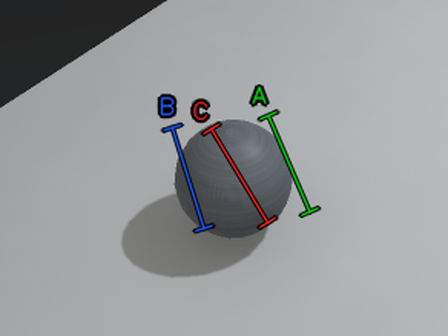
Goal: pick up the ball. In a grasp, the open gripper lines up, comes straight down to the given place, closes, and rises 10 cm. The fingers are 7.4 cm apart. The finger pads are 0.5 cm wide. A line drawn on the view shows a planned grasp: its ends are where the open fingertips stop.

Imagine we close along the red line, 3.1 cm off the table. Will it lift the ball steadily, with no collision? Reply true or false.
true
